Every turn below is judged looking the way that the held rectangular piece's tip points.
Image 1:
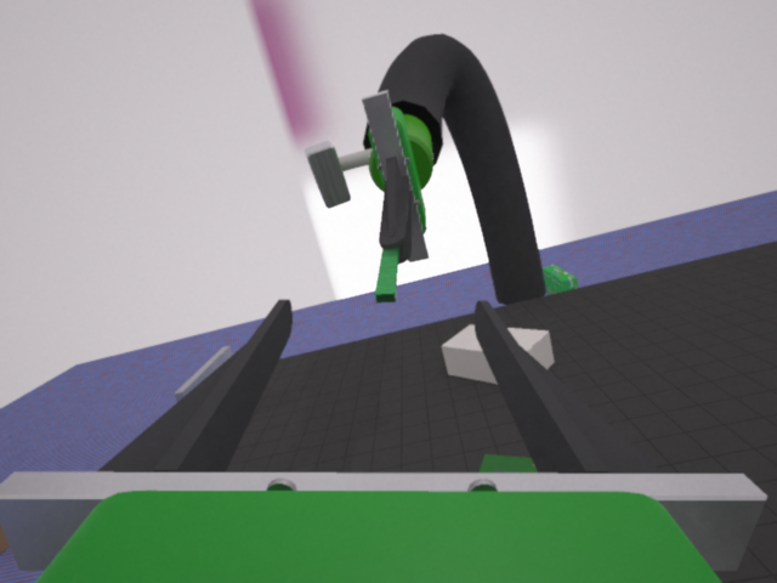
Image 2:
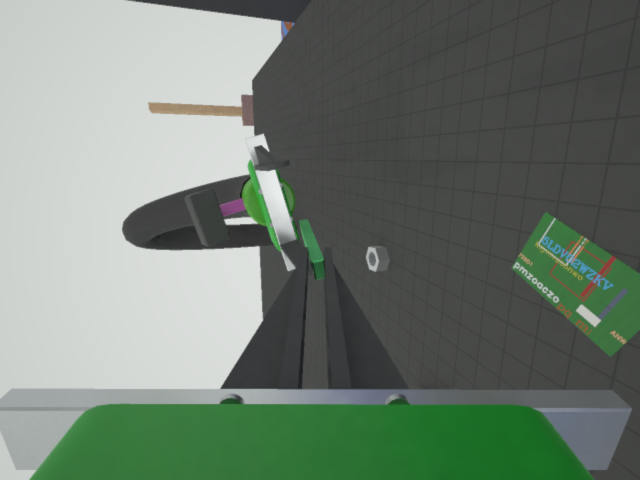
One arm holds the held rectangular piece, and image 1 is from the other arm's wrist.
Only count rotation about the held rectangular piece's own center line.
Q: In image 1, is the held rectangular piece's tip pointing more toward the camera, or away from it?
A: Toward
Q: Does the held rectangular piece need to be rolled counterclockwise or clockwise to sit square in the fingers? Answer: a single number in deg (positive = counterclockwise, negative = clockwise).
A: -11
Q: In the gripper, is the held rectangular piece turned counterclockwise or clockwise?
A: Counterclockwise
